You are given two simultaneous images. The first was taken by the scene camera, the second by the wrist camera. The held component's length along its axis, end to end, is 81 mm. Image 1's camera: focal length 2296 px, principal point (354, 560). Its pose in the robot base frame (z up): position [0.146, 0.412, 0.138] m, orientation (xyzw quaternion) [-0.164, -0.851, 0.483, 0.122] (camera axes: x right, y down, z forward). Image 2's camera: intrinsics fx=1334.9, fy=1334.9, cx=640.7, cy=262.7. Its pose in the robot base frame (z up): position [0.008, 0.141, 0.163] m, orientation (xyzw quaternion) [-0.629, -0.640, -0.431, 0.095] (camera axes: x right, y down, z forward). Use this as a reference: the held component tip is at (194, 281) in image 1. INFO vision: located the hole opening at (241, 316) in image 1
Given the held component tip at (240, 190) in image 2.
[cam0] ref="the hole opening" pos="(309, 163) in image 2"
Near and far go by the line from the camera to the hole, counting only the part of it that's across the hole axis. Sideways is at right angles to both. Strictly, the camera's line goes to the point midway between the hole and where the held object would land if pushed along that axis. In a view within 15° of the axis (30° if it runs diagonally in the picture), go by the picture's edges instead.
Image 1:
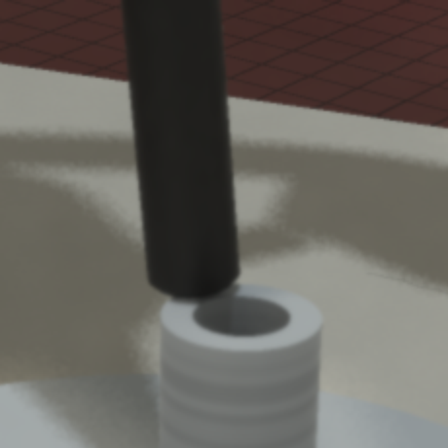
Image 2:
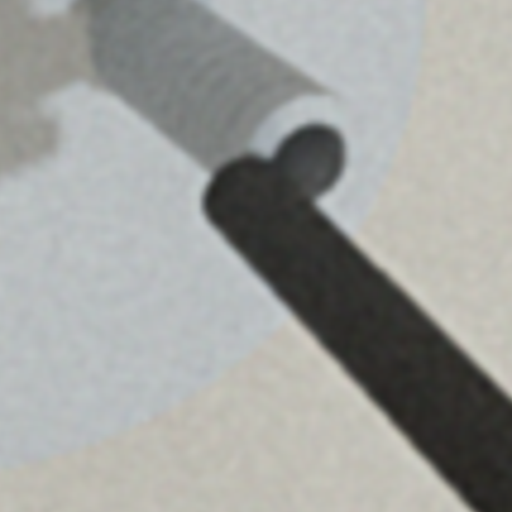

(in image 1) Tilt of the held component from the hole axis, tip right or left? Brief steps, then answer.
Tip at (194, 281)
20 mm back along its center line: (178, 95)
If it were straight, that would be at (197, 93)
The difference has a component of 18.5 px left
At about 10.23 px/mm, that's 18.5 / 10.23 = 1.8 mm
Its back end leans asin(1.8 / 20) = 5° that way, so its tip points right
Final answer: right

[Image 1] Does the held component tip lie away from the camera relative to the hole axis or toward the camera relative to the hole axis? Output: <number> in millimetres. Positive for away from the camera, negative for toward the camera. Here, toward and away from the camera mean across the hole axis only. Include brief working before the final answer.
Image 1: tip at (194, 281), hole at (241, 316)
Image 2: tip at (240, 190), hole at (309, 163)
Let g be the gap along the axis, d the offset away from image 1's camera, and s the offset to the right in image 1
s ≈ -4.8 mm
In image 1 it looks 3.4 mm out along the axis: 0.91 g + 0.41 d = 3.4
In image 2 it looks -3.9 mm out along the axis: 0.62 g - 0.75 d - 0.24 s = -3.9
Solving: g = 0.5 mm, d = 7.2 mm
Final answer: 7.2

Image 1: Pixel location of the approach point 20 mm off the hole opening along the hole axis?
(246, 124)

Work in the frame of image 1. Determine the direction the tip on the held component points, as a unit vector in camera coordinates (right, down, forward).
[0.04, 0.85, 0.53]

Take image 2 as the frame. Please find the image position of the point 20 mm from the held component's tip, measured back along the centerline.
(334, 288)

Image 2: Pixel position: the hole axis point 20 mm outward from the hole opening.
(409, 239)

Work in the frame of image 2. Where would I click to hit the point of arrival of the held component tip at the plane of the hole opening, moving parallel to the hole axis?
(237, 188)

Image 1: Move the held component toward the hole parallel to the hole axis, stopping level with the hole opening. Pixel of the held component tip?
(194, 286)

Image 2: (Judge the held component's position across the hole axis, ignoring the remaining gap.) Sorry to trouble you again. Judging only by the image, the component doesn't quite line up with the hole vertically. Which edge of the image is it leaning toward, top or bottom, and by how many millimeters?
Bottom, 7.0 mm

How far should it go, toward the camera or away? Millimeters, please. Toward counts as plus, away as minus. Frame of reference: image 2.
-5.1 mm

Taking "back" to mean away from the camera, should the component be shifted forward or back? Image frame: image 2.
back

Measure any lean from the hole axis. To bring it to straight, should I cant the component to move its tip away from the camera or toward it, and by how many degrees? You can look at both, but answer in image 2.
Tip away from the camera, 3°

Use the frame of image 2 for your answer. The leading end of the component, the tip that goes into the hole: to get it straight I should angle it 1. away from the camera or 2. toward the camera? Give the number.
1
